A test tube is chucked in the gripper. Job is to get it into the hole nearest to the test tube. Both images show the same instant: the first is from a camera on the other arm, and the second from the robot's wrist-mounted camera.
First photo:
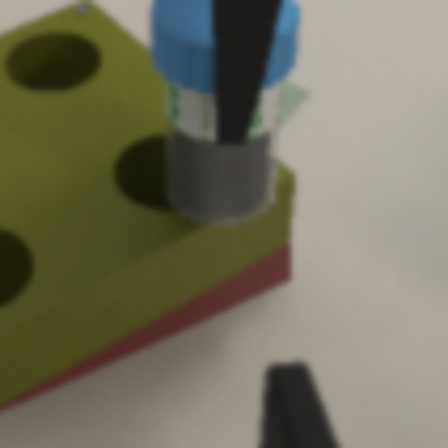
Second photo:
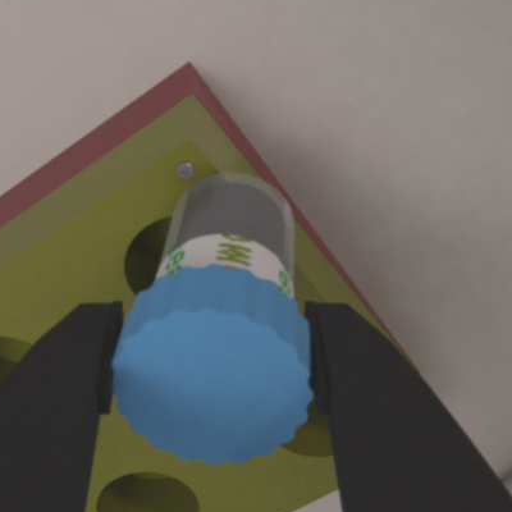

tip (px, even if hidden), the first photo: [221, 194]
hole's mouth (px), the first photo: [168, 171]
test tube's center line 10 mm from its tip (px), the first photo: [221, 163]
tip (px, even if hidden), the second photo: [233, 224]
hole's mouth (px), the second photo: [185, 268]
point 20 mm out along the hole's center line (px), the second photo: [183, 320]
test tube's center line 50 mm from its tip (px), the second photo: [212, 372]
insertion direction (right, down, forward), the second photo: [0.00, -0.47, 0.88]
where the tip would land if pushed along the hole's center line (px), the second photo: [233, 218]
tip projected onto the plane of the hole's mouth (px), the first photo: [220, 201]

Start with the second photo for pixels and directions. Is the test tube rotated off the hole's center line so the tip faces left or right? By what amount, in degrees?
right, 5 degrees

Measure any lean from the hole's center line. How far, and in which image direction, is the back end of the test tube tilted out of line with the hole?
5° to the left

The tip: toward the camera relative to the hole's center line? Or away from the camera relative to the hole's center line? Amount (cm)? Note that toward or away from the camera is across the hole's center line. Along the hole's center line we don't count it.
toward, 1.39 cm

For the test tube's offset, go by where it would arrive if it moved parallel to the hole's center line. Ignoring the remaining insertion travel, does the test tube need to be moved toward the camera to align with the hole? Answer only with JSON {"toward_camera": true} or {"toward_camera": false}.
{"toward_camera": false}
